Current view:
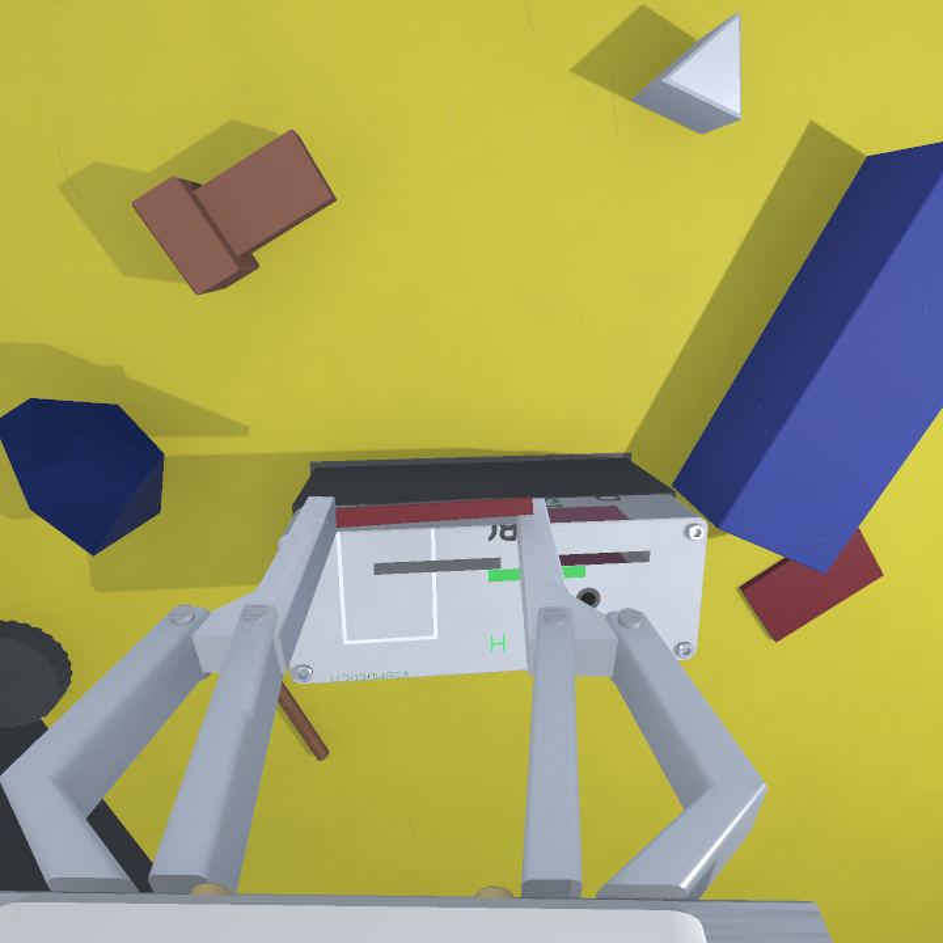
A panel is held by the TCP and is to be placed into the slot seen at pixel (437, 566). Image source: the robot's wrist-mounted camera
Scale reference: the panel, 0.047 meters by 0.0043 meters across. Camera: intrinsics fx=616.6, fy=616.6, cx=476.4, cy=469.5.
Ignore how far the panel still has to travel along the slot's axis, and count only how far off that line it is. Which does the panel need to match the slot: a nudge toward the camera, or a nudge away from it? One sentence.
It needs a nudge away from the camera.

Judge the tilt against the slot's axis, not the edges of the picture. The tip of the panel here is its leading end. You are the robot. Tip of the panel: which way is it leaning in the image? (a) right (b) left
b

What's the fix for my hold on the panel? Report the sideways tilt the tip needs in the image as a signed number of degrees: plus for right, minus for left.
7°

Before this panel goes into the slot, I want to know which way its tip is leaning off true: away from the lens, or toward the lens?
Away from the lens

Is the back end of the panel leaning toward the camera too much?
Yes

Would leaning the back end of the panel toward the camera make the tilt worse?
Yes

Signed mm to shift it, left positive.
-10.6 mm

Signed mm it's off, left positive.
10.6 mm

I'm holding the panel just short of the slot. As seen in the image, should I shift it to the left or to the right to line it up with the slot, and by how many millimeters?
To the right, 10.6 mm
